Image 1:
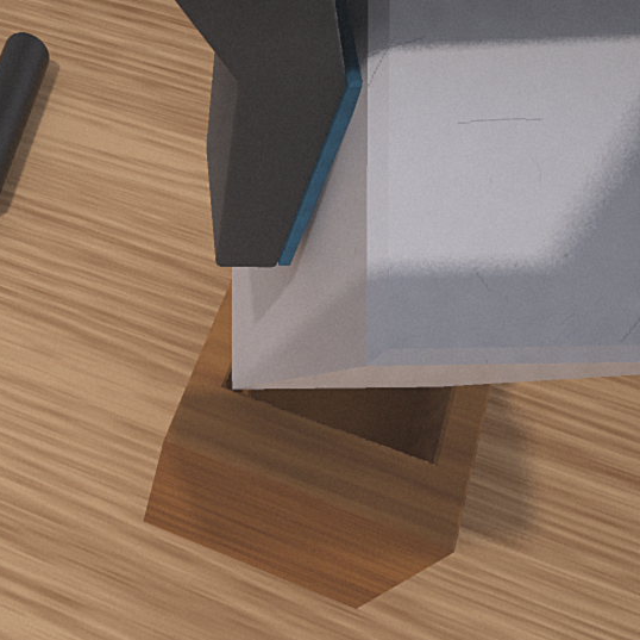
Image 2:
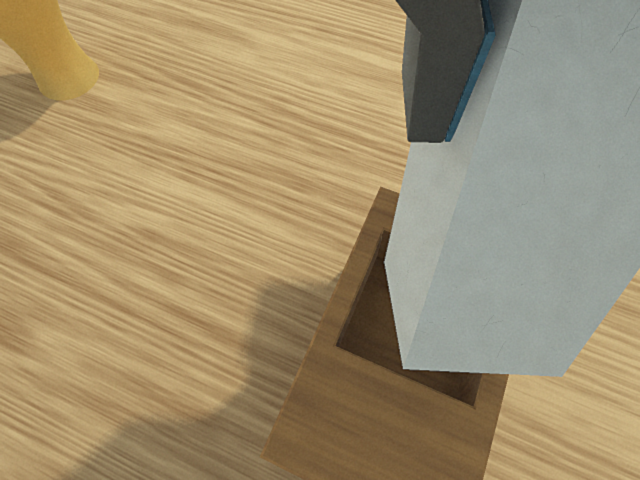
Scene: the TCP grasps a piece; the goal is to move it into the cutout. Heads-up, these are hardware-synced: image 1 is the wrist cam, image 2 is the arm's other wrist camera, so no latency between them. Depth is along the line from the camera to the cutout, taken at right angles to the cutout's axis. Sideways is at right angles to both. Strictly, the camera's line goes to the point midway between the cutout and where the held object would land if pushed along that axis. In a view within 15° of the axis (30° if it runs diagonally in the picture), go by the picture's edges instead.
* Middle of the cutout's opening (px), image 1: (353, 339)
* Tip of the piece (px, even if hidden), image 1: (332, 288)
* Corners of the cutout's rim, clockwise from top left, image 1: (284, 234), (476, 295), (434, 462), (224, 385)
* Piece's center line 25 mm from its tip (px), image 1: (373, 263)
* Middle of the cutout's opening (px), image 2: (425, 309)
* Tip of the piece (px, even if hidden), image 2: (461, 315)
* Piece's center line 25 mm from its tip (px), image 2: (490, 244)
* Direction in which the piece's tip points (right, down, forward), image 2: [-0.08, 0.79, 0.61]
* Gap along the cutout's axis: 10.9 mm
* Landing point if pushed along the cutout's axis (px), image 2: (450, 325)
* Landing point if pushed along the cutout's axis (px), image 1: (315, 320)
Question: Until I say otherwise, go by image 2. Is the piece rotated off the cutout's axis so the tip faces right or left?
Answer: Left
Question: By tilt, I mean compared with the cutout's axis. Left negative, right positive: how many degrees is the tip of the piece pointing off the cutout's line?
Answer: -5°
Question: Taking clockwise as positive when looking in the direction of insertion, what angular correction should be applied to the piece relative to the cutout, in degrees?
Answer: 23°
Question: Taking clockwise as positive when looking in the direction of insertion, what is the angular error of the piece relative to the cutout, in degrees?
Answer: -23°
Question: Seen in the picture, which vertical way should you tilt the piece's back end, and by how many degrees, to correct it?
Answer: Down, 27°
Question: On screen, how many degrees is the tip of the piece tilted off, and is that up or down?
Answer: 27°, down
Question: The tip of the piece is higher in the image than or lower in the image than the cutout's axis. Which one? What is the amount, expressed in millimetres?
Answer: 4.7 mm lower
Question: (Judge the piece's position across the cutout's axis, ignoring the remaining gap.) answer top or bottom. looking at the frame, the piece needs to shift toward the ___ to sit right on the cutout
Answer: top
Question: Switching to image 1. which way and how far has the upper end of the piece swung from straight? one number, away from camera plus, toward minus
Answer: -26°
